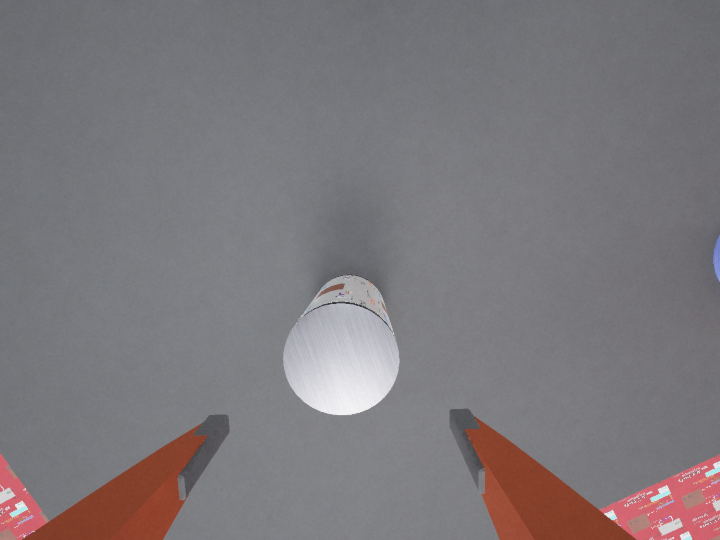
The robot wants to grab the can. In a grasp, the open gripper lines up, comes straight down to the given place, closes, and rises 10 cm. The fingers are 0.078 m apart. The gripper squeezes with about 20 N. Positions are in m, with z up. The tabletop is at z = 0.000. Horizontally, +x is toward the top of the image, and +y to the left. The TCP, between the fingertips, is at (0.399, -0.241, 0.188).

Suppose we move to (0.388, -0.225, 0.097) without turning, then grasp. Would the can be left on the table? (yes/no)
yes

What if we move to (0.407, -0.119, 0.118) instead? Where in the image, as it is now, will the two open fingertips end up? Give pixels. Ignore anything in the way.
(70, 336) and (204, 333)

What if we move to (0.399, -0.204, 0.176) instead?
(147, 404) and (344, 399)
